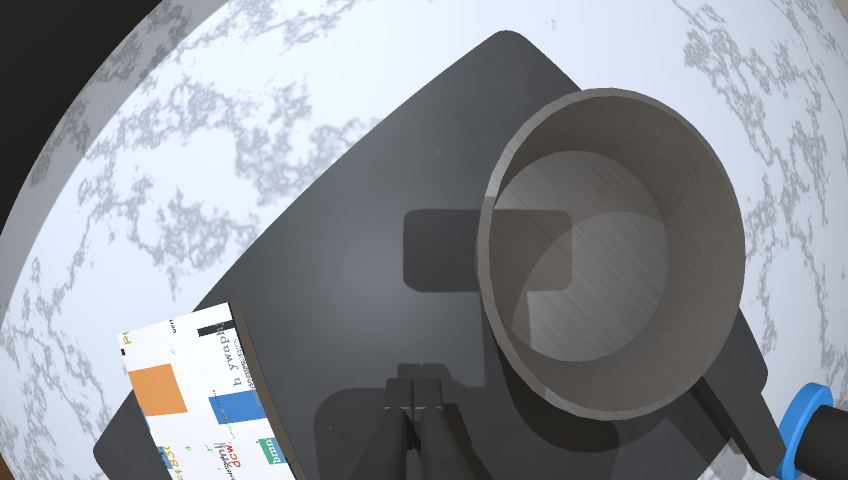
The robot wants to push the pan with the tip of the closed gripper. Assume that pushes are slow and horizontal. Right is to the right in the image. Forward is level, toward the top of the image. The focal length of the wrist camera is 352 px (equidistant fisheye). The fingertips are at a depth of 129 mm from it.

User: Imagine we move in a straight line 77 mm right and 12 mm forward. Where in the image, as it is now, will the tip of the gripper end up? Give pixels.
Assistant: (597, 359)

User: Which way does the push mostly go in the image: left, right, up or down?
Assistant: right

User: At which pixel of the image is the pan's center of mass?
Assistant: (620, 272)

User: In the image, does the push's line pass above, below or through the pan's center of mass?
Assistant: Below it

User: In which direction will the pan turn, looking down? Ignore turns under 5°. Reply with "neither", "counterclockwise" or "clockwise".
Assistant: counterclockwise
